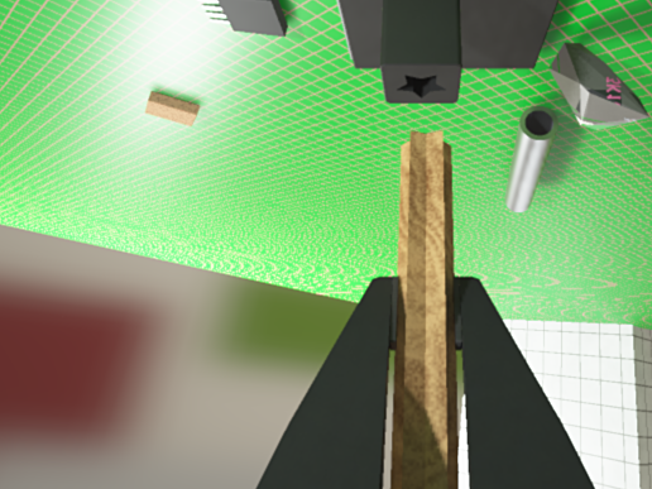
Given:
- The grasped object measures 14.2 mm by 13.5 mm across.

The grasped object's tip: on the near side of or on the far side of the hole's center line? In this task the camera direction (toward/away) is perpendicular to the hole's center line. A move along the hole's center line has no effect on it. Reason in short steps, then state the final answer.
Leading end at [426, 139], hole at [421, 85]
Gap along the axis ≈ 18.8 mm
Pushed straight in, it lands at [426, 81]
Its miss has a component of 4.7 px to the near side
Scale that way ≈ 1.63 px/mm
Offset = 4.7 / 1.63 = 2.9 mm
Answer: Near side
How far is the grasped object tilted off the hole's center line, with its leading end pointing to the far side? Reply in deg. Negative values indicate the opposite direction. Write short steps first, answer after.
If it were straight, the grasped object would be seen about 67° from end-on
It's seen about 61° from end-on
Its rear end leans 67 - 61 = 6° to the near side, so its leading end points to the far side
Answer: 6
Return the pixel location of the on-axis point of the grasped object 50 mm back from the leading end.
[425, 328]
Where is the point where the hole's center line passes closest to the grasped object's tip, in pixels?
[421, 143]
